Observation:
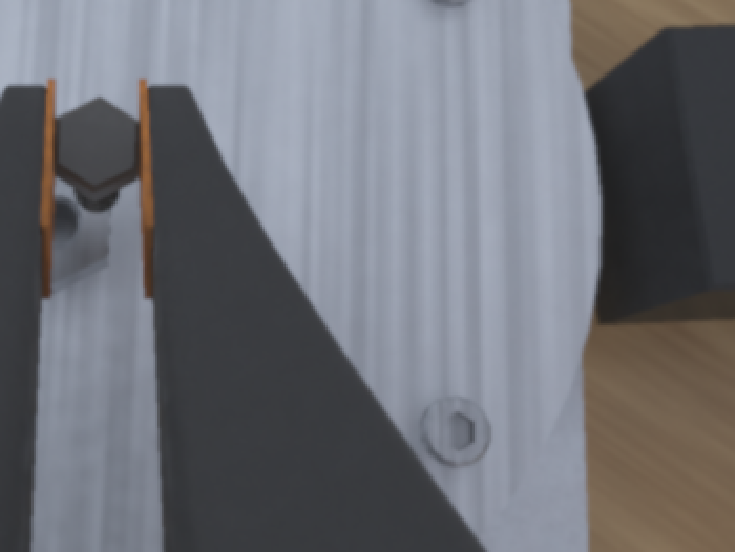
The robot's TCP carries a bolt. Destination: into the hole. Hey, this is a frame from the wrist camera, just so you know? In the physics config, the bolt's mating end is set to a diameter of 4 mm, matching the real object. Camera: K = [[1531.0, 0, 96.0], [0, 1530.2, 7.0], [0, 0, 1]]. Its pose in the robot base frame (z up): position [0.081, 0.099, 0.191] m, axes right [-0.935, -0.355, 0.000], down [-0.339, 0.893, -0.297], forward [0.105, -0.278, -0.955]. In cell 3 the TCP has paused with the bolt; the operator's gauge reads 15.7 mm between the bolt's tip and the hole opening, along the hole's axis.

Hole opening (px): [55, 222]
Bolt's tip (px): [97, 190]
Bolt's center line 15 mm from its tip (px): [97, 154]
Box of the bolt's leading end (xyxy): [73, 167, 120, 214]
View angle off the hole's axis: 9 deg
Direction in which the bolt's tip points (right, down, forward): [0.00, 0.30, 0.95]
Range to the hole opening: 14.5 cm
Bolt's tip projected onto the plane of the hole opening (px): [97, 221]
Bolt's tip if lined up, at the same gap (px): [50, 191]
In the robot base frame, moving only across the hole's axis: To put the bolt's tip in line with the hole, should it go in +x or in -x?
+x
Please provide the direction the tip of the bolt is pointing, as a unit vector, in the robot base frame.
[0.00, 0.00, -1.00]
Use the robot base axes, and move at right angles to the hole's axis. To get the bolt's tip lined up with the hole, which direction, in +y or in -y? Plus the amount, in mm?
+y, 1.5 mm
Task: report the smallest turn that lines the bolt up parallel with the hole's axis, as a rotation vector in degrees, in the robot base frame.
[0, 0, 0]
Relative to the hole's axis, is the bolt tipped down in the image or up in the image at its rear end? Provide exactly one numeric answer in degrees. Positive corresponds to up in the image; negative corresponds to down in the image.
0
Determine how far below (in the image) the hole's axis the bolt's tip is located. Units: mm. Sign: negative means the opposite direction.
-0.1
